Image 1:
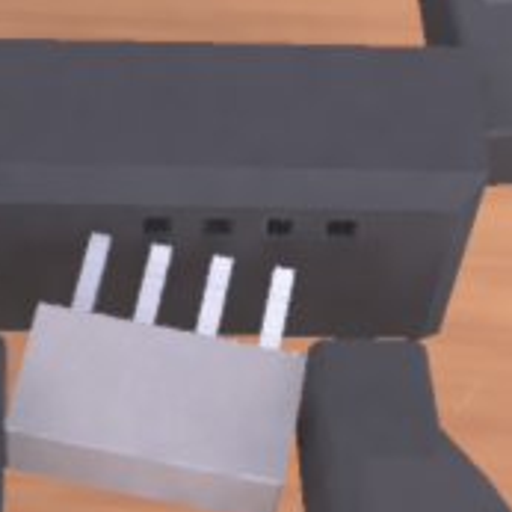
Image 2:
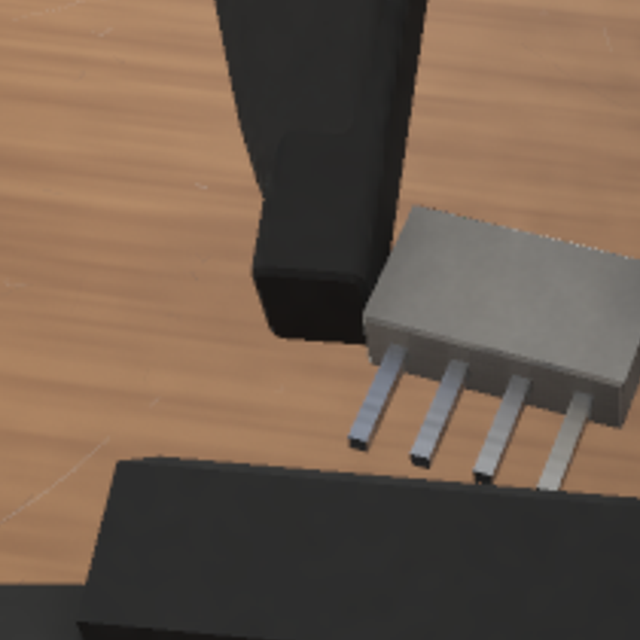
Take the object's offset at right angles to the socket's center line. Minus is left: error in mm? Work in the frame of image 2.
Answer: 4.7 mm
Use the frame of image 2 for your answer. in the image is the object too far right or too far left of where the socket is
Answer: too far right
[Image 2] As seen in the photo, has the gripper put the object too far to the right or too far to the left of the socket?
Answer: It has put it too far to the right.
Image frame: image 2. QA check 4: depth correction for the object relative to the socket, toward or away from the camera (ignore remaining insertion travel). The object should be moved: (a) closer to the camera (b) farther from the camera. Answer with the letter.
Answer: b
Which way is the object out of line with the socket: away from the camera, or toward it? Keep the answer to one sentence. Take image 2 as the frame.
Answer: It is out of line toward the camera.
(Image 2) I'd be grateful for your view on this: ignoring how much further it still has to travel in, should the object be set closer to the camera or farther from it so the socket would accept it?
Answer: farther
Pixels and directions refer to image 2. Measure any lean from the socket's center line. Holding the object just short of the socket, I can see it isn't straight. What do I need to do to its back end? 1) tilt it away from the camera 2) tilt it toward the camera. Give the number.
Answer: 1
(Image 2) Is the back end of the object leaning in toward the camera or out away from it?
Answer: toward
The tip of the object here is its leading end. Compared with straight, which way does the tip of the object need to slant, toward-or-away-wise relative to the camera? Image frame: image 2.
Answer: Toward the camera
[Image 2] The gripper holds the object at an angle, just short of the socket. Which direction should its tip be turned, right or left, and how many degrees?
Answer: Right, 12 degrees
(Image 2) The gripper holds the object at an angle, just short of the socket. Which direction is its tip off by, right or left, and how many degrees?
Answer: Left, 12 degrees
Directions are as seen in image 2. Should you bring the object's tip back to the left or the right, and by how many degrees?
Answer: The right, 12°
